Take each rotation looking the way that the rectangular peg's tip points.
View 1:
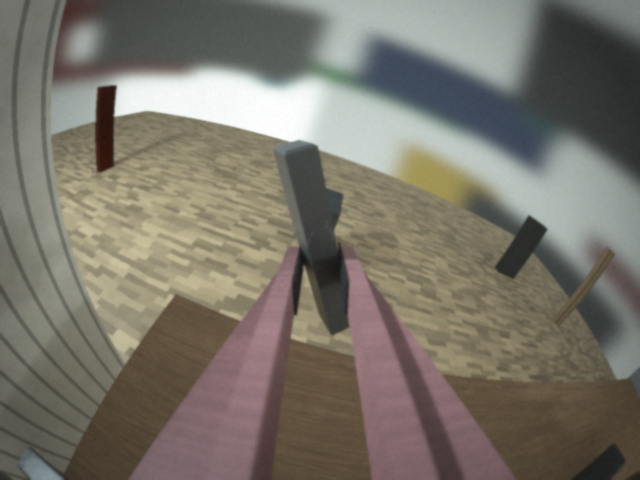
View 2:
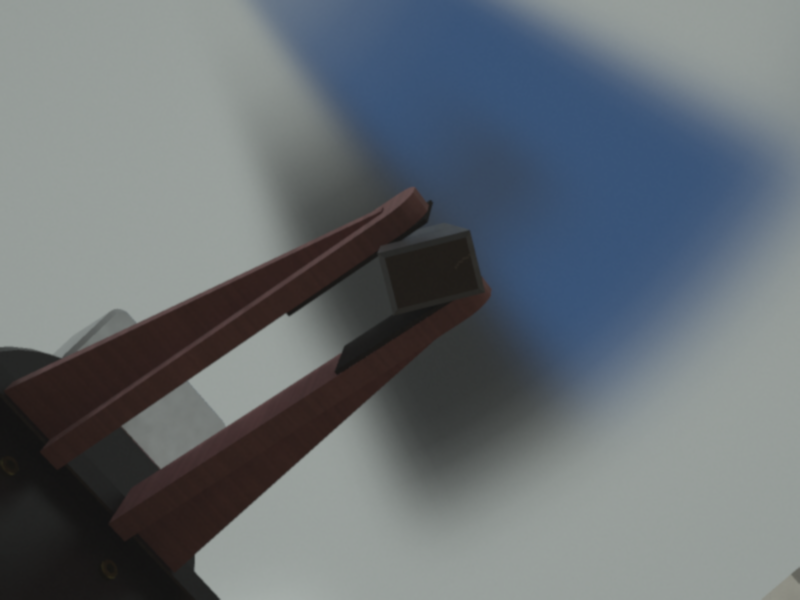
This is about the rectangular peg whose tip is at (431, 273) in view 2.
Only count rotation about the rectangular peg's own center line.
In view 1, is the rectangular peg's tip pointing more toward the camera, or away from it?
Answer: Away

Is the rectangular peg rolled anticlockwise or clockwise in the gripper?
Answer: Anticlockwise

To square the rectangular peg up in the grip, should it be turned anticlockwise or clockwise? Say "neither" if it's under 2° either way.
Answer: Clockwise
